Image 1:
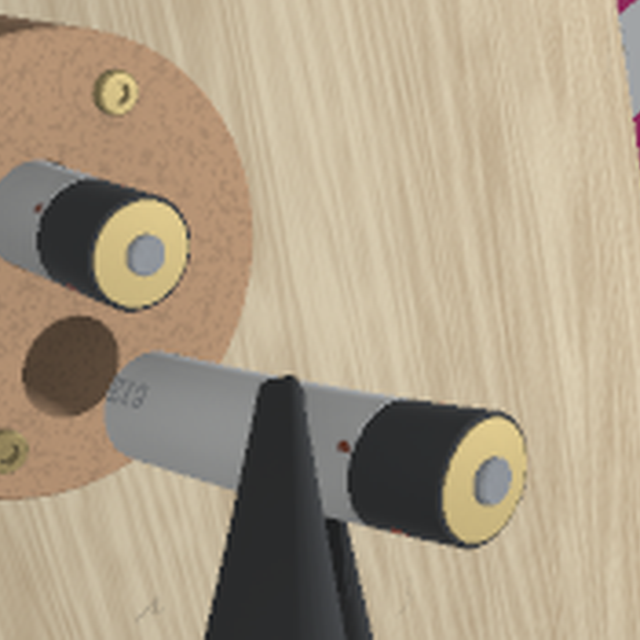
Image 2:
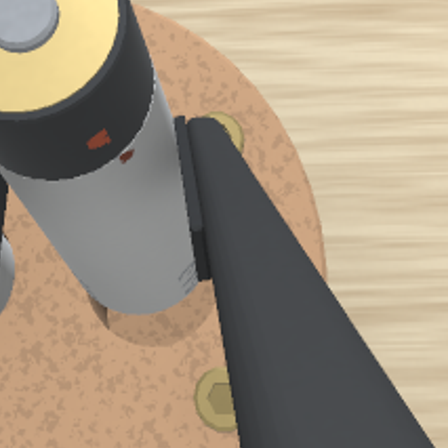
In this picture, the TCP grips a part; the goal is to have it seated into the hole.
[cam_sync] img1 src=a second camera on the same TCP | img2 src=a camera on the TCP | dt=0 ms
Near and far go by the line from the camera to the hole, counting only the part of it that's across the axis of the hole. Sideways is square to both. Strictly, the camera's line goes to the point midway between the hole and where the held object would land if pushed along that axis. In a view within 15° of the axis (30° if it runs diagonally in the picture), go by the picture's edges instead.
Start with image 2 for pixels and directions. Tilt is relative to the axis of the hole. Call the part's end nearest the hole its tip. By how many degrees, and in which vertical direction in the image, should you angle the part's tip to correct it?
5° up

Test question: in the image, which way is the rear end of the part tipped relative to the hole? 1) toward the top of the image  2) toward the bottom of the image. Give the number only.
1

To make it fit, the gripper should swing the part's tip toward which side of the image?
Left
